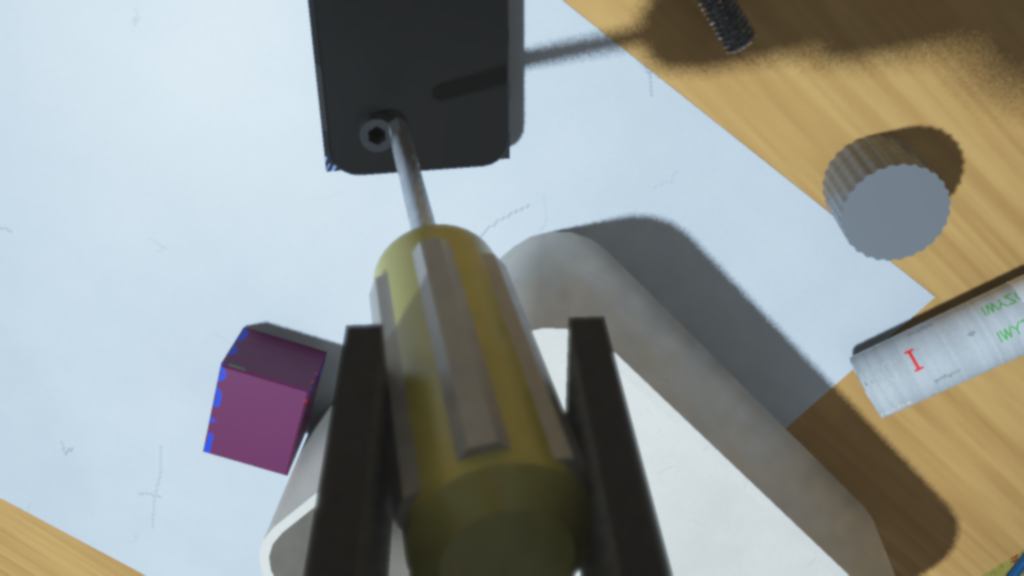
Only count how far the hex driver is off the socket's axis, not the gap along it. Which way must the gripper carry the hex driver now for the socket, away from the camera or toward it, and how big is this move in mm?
Away from the camera, 4.7 mm.
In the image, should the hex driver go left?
Yes
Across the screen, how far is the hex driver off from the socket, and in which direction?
5.0 mm to the right
